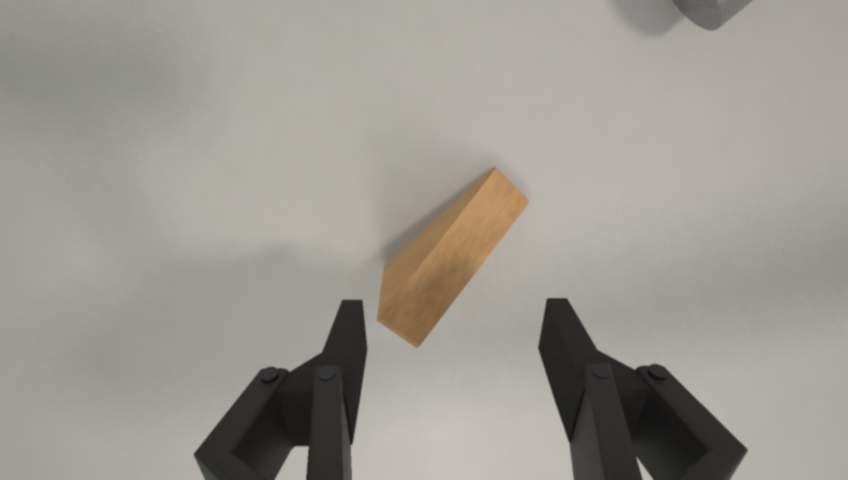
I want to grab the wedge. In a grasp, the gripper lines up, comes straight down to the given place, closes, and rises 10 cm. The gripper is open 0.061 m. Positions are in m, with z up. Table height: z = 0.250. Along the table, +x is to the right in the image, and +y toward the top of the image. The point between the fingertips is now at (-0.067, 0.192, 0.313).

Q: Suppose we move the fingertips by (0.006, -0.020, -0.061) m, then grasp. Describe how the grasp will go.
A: A finger hits the wedge on the way in.
